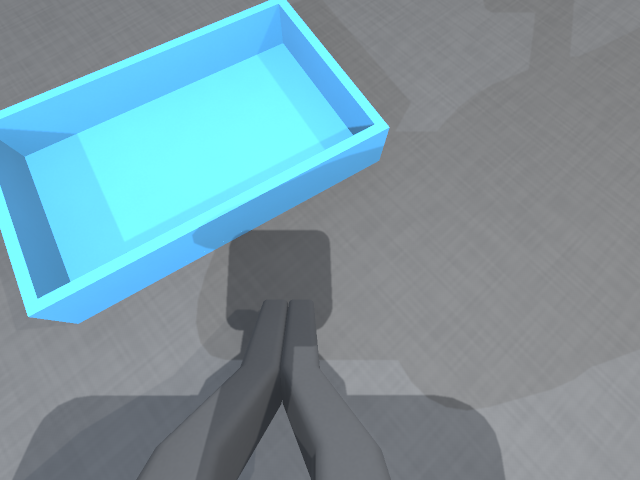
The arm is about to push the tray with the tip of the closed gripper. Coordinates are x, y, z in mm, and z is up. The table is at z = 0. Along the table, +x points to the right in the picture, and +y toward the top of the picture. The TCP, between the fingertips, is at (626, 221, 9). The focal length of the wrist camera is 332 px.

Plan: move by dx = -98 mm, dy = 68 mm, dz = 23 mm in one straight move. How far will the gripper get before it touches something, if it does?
About 36 mm
